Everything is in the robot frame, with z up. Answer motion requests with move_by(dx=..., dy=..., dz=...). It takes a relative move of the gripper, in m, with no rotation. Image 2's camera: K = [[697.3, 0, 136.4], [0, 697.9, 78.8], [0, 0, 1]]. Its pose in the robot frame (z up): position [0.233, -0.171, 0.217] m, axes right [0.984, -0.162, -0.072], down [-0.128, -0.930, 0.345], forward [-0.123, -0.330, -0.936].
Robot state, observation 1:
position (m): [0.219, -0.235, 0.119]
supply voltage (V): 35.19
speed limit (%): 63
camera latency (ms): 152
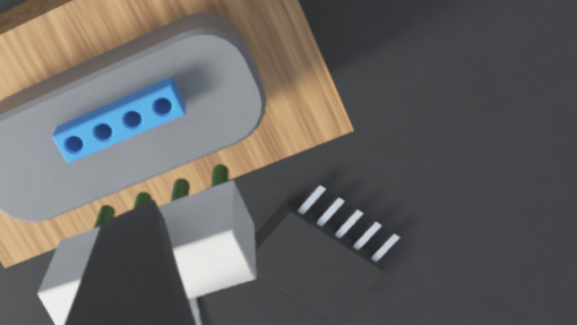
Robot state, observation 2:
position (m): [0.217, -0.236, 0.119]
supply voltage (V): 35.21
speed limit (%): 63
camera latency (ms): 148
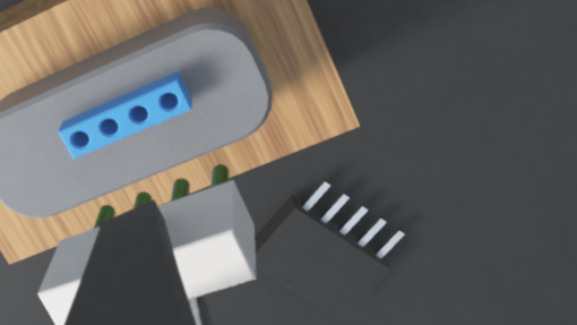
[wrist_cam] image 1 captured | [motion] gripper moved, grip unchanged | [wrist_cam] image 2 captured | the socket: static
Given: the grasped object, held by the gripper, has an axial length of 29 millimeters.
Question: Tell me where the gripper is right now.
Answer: [0.217, -0.236, 0.119]
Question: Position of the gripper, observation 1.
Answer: [0.219, -0.235, 0.119]
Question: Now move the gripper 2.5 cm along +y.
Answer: move_by(dx=0.000, dy=0.025, dz=0.000)
